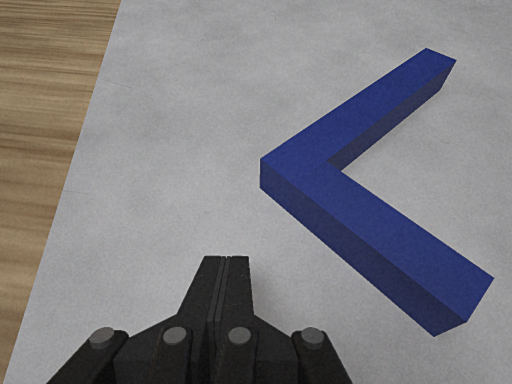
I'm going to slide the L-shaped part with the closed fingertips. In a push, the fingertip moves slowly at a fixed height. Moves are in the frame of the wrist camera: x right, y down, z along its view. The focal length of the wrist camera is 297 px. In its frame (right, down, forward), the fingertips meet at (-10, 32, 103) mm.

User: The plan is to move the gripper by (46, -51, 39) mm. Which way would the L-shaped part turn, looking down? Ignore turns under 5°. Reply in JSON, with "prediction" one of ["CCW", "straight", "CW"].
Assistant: {"prediction": "CW"}

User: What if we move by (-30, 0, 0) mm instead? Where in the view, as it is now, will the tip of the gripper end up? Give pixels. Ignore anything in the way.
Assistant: (141, 284)
